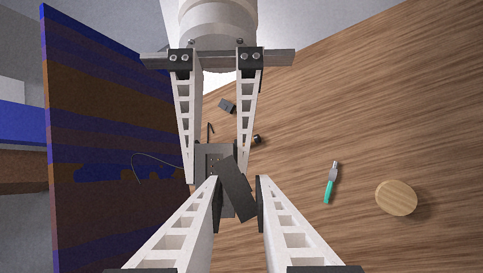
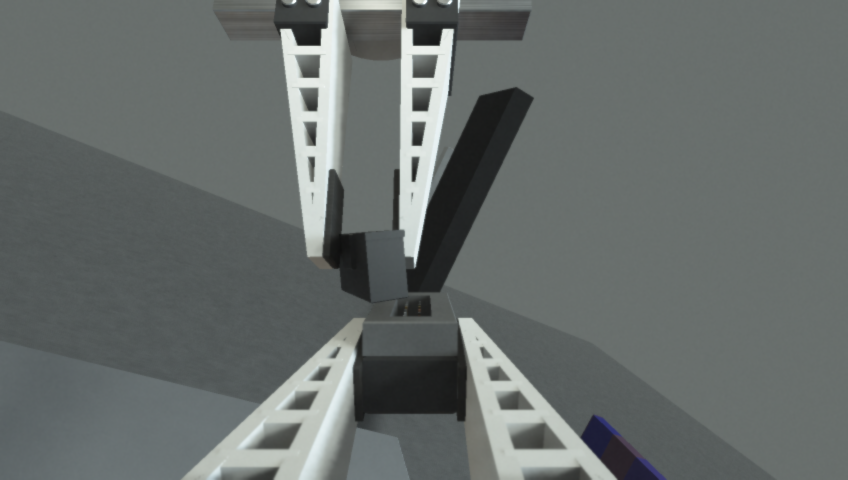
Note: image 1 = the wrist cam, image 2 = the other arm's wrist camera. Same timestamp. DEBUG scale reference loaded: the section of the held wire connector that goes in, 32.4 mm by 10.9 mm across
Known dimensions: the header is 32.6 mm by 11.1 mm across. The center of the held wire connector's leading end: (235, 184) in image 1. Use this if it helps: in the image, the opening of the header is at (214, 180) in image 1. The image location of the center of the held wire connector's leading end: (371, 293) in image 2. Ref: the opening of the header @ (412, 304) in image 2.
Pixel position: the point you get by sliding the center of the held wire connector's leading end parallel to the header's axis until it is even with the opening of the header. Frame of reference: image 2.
(371, 303)
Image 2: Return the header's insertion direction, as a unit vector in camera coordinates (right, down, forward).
[0.00, 1.00, 0.04]
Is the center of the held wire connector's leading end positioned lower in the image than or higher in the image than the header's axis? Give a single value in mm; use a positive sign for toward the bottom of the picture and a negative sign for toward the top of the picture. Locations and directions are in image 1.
2
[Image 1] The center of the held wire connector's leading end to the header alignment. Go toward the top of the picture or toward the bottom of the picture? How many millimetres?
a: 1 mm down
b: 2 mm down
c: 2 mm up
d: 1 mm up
c
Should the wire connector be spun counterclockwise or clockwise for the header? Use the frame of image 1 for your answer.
Clockwise
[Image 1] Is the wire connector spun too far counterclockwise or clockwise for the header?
Counterclockwise
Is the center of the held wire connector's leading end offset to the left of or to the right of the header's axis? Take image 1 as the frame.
right
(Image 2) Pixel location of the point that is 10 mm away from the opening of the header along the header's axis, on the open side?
(412, 271)
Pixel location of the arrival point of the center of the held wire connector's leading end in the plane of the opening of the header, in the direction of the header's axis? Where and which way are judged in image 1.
(235, 183)
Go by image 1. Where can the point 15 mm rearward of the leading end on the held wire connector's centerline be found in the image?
(236, 187)
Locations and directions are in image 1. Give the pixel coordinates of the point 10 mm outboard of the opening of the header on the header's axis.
(212, 182)
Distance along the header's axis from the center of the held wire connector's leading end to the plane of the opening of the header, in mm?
3 mm
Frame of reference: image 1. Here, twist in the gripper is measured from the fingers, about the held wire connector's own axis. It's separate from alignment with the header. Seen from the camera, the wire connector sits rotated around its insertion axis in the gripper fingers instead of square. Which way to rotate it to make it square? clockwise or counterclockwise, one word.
clockwise
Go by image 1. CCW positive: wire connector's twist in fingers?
+25°
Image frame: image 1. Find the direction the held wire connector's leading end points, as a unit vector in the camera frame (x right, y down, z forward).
[-0.07, 0.07, 1.00]
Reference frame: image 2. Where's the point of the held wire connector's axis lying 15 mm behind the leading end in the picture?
(367, 245)
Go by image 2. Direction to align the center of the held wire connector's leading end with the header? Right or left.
right
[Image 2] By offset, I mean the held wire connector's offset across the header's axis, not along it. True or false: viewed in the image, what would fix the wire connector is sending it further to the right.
True
